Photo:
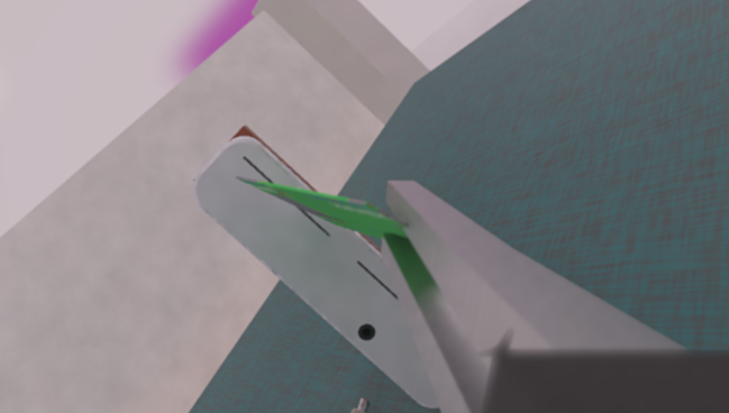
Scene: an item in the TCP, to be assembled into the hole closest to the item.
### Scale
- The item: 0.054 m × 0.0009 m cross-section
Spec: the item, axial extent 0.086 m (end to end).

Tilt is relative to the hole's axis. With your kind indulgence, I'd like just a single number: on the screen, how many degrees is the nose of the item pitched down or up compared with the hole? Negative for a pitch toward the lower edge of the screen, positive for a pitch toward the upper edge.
-2.7°
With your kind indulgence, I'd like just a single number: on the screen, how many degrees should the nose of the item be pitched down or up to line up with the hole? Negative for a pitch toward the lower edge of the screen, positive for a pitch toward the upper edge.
+2.7°
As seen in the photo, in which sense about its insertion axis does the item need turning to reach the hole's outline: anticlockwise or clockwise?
clockwise
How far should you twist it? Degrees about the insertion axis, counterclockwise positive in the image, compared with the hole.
-16.8
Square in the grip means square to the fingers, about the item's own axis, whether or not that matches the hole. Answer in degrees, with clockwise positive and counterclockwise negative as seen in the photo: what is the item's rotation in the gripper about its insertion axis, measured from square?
+31.3°
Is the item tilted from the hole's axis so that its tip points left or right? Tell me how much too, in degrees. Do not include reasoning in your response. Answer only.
left, 23.2°
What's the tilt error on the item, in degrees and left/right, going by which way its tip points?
23.2° left
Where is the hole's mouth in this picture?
(287, 197)
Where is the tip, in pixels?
(288, 202)
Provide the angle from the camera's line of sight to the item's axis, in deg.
27.9°
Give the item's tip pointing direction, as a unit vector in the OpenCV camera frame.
[-0.39, -0.05, 0.92]
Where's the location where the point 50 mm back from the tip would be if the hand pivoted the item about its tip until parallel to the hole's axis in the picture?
(299, 231)
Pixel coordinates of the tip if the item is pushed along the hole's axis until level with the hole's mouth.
(287, 197)
